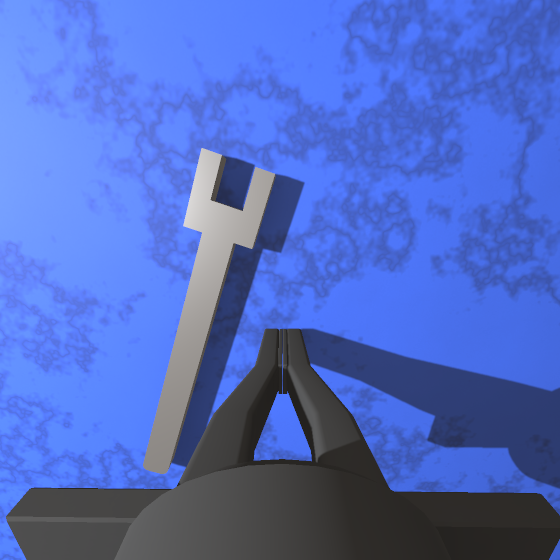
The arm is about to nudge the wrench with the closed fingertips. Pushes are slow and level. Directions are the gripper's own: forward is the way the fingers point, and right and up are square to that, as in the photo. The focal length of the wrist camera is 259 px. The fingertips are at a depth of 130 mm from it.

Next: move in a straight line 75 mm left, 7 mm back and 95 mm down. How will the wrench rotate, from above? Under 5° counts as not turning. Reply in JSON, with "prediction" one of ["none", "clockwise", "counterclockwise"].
{"prediction": "none"}
